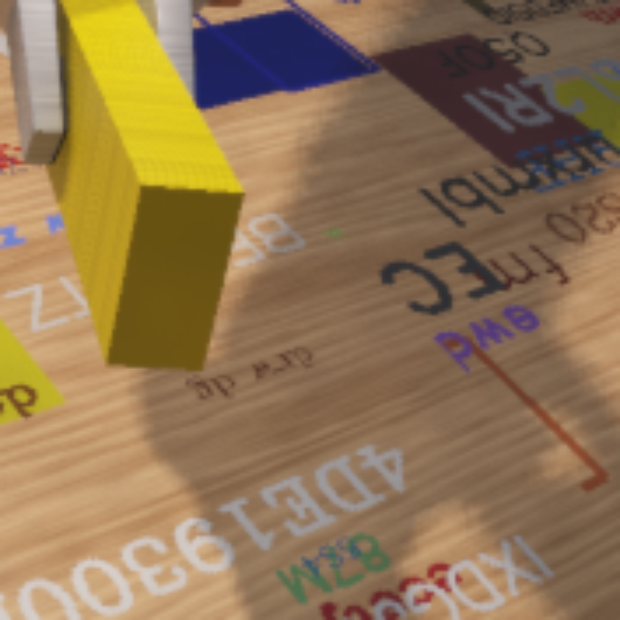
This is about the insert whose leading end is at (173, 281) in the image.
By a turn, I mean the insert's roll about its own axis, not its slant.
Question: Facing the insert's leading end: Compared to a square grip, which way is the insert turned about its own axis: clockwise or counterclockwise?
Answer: Clockwise

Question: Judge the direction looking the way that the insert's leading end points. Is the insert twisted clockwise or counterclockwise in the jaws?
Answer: Counterclockwise

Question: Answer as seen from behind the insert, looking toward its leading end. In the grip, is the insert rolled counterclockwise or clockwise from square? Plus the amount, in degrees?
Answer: 5° counterclockwise
